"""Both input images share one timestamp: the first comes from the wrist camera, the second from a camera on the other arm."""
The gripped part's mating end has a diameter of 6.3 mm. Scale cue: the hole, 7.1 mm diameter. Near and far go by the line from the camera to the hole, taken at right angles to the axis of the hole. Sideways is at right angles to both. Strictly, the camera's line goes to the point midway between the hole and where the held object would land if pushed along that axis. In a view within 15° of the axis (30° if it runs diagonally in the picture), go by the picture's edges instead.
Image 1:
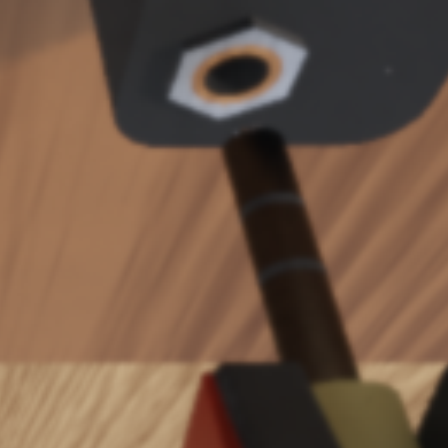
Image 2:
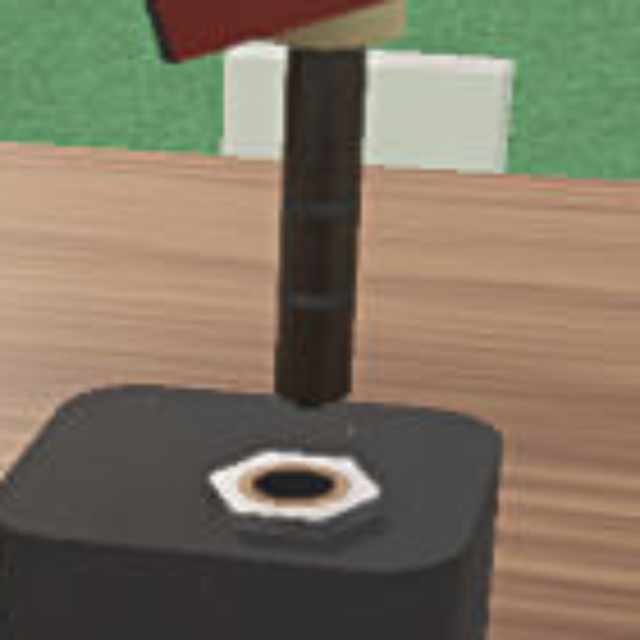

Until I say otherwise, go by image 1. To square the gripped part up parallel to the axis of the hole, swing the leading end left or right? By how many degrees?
0.0°

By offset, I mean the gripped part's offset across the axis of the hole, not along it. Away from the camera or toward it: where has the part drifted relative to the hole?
Away from it
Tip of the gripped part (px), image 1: (250, 139)
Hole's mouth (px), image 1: (236, 75)
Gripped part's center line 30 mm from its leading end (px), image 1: (330, 409)
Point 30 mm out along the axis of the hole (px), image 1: (311, 323)
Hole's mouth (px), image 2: (293, 484)
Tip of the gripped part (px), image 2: (312, 399)
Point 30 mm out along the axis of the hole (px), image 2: (307, 130)
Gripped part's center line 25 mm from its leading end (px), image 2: (325, 96)
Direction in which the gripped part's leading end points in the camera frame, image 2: [0.04, 0.87, 0.50]
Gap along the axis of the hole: 8 mm
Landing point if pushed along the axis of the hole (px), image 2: (308, 486)
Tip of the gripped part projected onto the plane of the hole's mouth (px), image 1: (233, 83)

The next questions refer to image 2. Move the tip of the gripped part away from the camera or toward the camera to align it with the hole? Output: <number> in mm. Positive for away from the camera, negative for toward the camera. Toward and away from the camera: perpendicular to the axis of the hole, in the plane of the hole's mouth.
0
